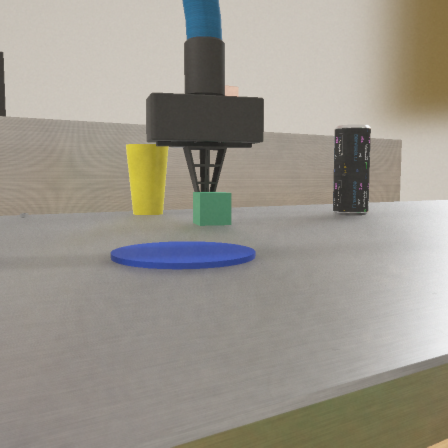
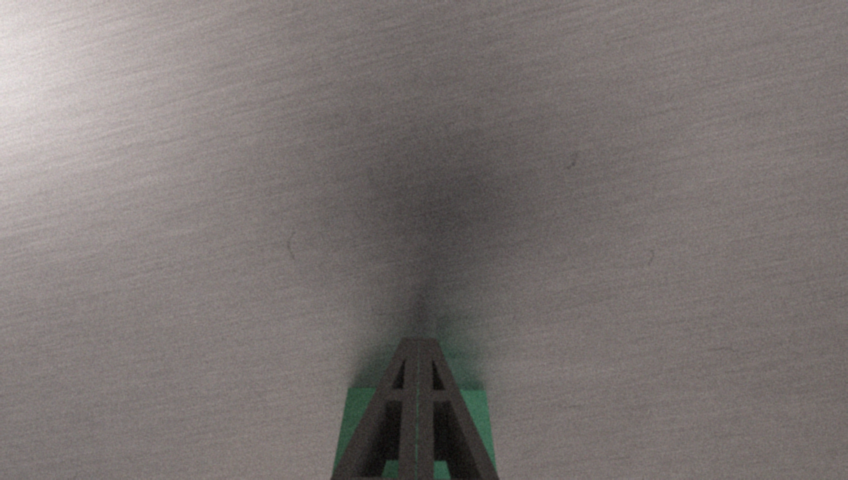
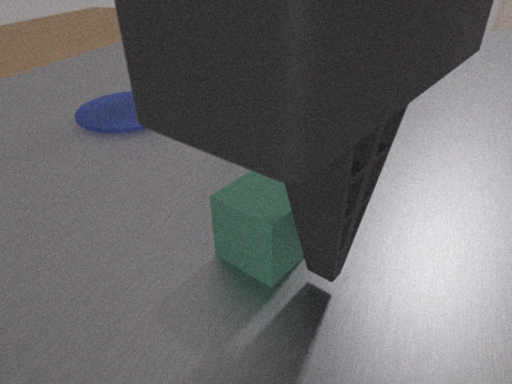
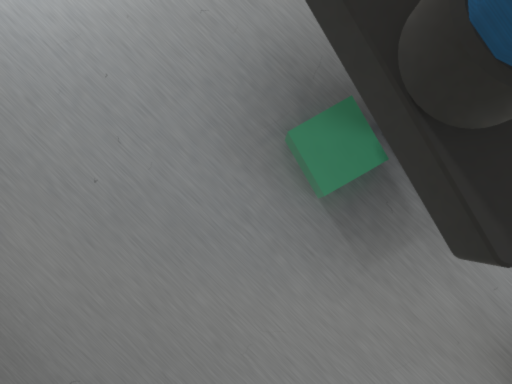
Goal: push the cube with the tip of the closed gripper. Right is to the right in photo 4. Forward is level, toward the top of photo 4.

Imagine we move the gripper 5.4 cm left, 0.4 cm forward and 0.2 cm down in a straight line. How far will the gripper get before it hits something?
About 0.9 cm
